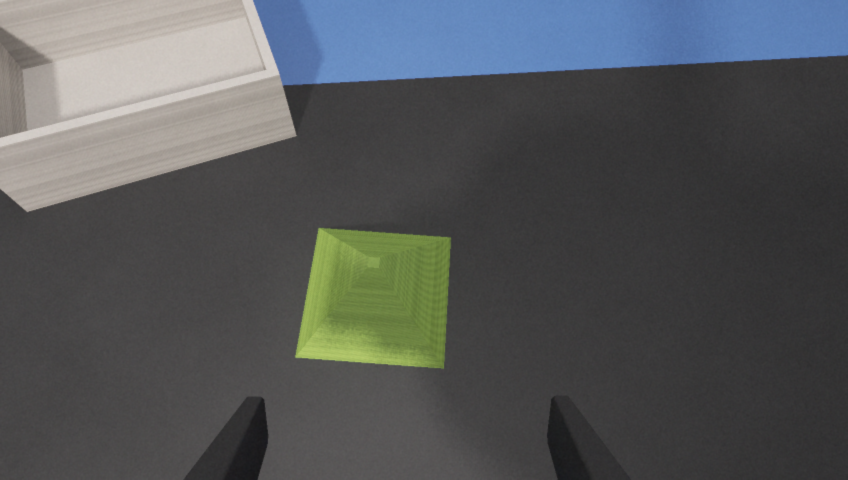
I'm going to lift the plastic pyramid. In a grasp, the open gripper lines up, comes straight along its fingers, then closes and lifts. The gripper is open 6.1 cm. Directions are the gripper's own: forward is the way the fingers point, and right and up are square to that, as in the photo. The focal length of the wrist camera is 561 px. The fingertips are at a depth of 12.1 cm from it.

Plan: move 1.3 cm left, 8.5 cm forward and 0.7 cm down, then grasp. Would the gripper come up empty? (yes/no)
yes
